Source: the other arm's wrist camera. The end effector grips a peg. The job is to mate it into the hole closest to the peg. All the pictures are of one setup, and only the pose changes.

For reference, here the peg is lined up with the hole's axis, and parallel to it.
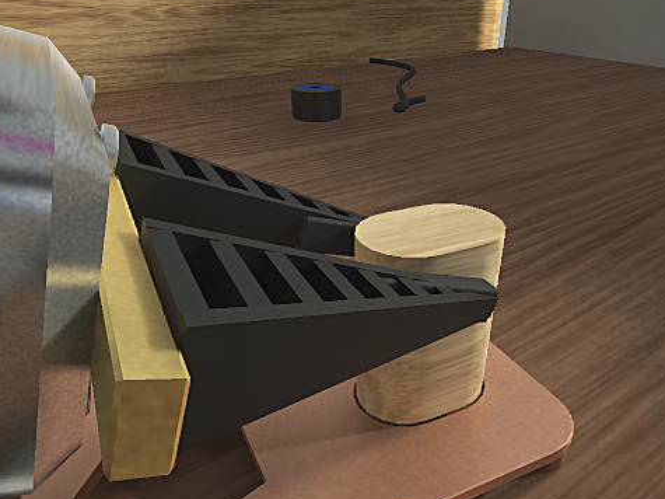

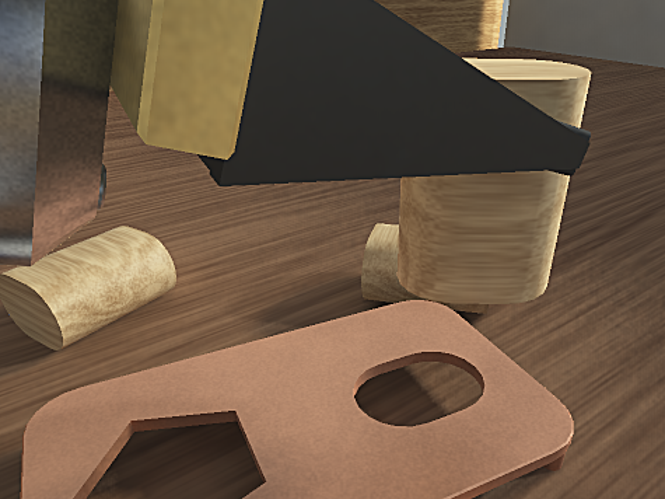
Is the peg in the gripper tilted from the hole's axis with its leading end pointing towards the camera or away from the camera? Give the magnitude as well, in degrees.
0°
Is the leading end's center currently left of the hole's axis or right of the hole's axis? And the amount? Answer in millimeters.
Right, 9 mm
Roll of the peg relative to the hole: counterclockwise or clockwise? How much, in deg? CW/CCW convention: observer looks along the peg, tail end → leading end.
Clockwise, 28°
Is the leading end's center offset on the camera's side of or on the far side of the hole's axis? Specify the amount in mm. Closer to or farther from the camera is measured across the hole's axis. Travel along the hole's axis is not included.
Far side, 2 mm
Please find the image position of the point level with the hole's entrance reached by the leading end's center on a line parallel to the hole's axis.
(458, 384)
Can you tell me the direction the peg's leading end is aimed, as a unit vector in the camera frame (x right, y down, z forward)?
[-0.01, 0.84, 0.54]
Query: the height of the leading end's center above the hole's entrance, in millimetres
30 mm

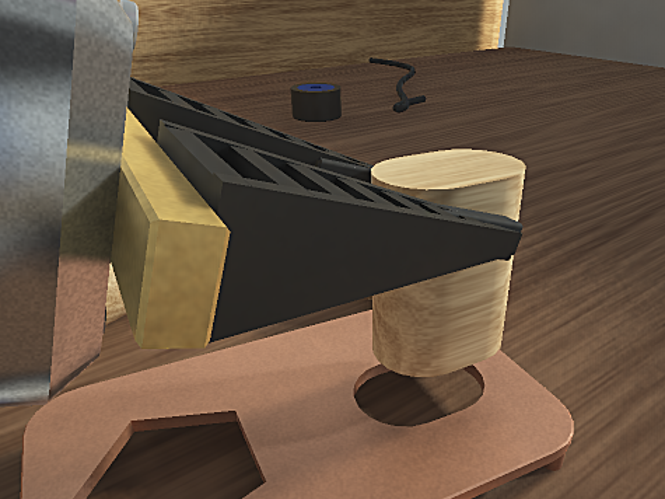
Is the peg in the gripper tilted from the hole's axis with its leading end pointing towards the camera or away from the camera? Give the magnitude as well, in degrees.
Towards, 1°
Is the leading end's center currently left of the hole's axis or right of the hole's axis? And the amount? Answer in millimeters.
Right, 3 mm
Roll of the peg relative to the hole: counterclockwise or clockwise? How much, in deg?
Counterclockwise, 1°
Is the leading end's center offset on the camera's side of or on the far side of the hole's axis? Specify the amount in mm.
Far side, 3 mm
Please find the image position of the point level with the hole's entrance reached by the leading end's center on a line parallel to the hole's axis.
(433, 380)
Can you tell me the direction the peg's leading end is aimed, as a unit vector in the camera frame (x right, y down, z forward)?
[0.01, 0.86, 0.51]
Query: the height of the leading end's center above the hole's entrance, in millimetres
11 mm

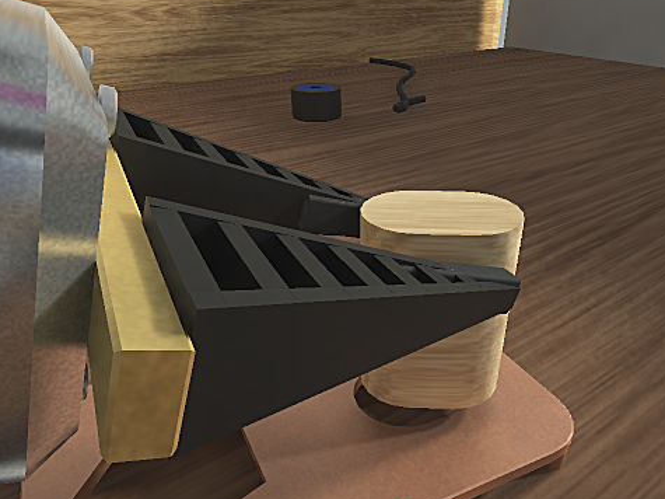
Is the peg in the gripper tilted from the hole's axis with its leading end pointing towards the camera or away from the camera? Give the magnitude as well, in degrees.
0°
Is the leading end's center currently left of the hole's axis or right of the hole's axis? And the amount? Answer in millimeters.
Right, 2 mm
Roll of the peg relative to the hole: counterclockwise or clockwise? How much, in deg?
Clockwise, 29°
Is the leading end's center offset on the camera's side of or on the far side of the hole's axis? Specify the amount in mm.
Camera's side, 2 mm
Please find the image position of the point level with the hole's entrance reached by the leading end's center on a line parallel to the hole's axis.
(426, 390)
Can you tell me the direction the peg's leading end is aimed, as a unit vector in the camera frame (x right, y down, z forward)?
[-0.01, 0.84, 0.54]
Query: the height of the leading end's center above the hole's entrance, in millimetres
5 mm

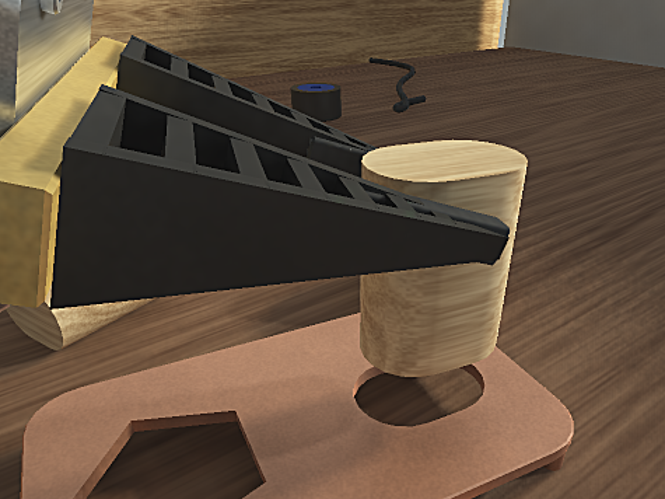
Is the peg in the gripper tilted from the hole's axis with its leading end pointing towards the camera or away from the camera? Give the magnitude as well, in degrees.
0°
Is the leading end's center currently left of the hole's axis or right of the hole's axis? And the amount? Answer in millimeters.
Right, 1 mm
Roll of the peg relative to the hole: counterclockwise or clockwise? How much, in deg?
Clockwise, 3°
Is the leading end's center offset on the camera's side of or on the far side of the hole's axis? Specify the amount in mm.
Camera's side, 2 mm
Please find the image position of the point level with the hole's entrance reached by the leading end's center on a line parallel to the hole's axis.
(424, 390)
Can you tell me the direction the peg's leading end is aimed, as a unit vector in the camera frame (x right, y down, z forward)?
[-0.02, 0.85, 0.53]
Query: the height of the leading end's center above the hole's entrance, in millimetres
15 mm
